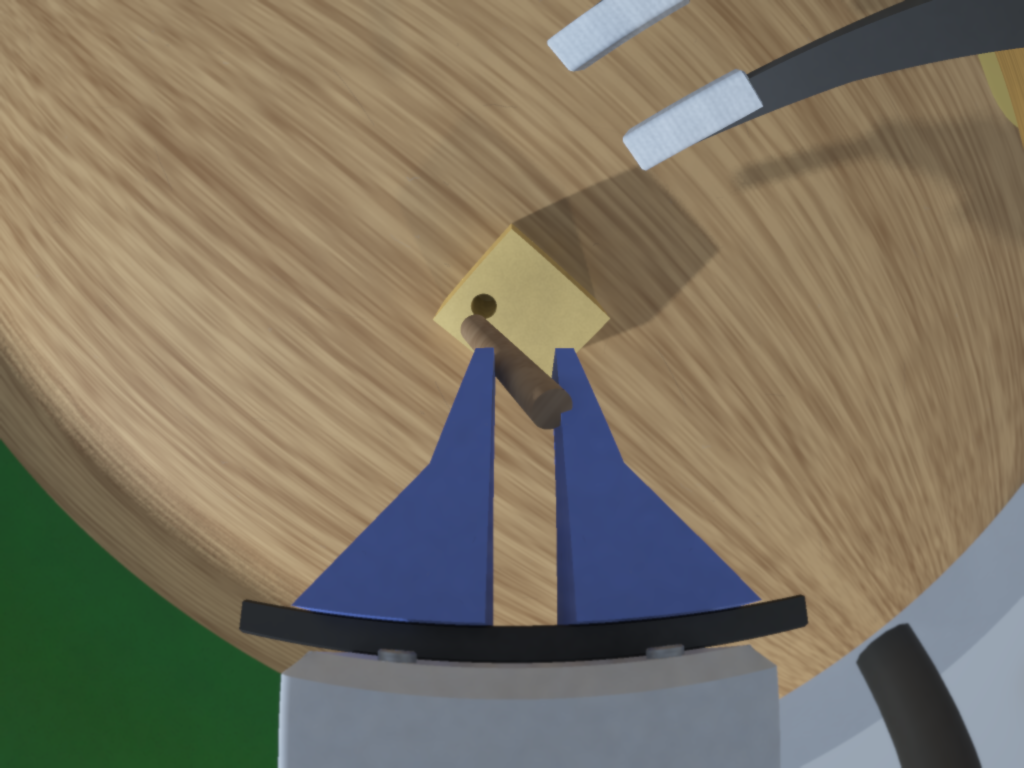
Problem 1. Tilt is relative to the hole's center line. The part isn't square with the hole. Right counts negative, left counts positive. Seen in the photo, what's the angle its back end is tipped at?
-20°
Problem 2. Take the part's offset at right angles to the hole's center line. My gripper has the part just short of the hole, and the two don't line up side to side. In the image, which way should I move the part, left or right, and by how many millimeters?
Right, 1.0 mm
